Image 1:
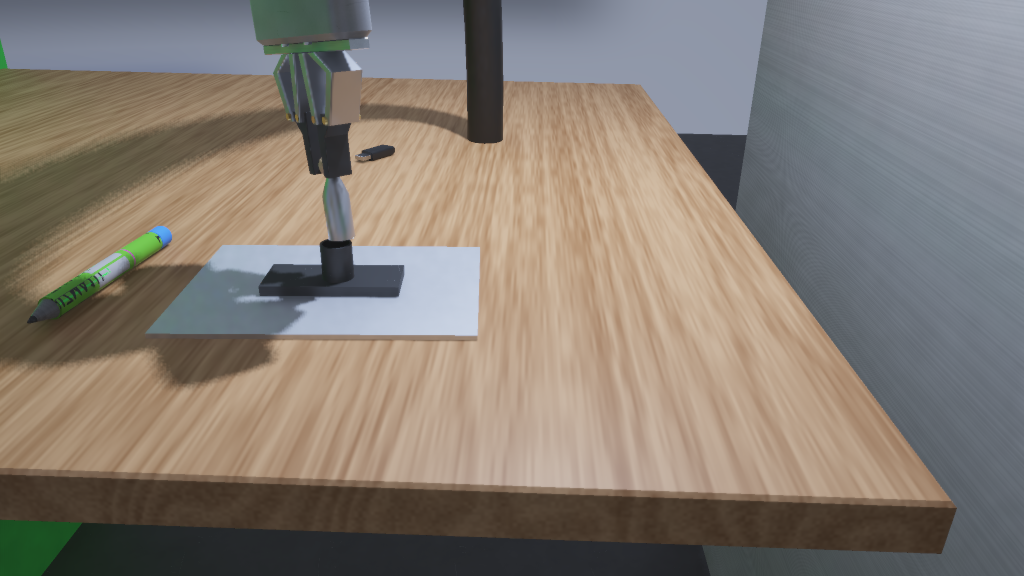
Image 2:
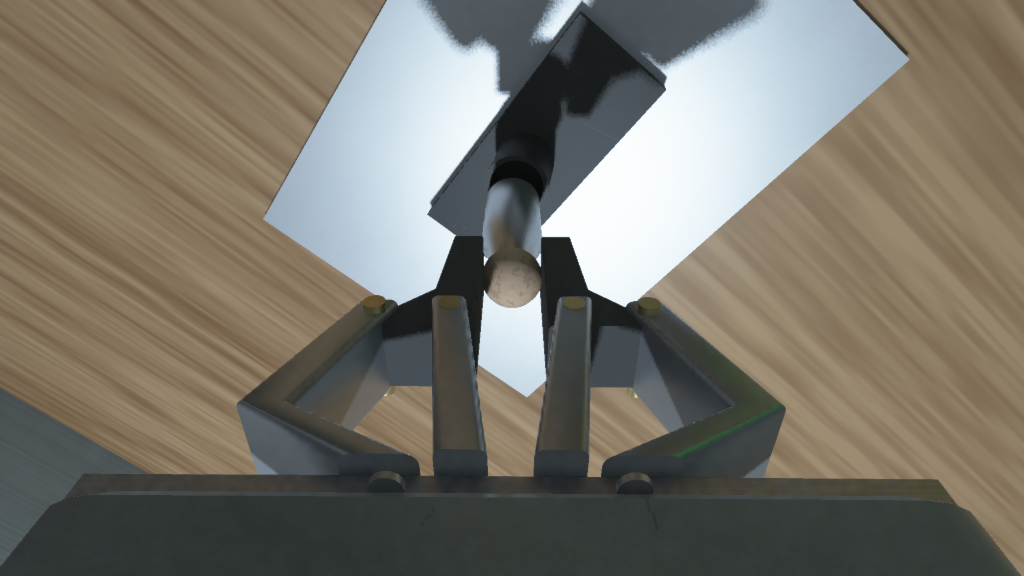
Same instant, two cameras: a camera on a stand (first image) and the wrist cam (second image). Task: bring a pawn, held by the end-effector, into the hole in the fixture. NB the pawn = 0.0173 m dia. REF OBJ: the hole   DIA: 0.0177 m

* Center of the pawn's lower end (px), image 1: [342, 238]
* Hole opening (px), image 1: [335, 243]
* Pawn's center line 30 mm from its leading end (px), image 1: [335, 193]
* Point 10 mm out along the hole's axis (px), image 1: [334, 229]
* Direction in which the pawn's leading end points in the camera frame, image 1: [0.07, 0.94, 0.32]
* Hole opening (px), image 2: [516, 186]
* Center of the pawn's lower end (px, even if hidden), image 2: [512, 202]
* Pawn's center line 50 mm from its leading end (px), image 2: [512, 281]
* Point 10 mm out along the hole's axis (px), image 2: [512, 198]
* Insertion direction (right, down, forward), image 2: [0.14, -0.53, 0.84]
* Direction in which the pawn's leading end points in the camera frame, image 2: [0.00, -0.52, 0.85]
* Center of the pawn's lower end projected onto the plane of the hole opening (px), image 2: [513, 199]
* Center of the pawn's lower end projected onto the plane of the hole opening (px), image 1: [342, 242]

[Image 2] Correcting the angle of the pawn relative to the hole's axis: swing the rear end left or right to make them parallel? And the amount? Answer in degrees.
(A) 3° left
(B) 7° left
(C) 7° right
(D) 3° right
B

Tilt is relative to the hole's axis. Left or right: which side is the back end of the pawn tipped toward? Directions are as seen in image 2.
Right

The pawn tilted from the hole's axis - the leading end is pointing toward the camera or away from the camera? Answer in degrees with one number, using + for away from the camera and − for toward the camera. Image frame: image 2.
3

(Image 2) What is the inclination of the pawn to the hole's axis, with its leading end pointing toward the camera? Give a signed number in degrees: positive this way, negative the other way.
-3

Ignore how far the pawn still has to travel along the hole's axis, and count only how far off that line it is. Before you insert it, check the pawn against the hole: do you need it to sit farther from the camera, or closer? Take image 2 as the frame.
Closer

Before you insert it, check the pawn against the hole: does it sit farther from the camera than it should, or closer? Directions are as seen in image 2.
Farther
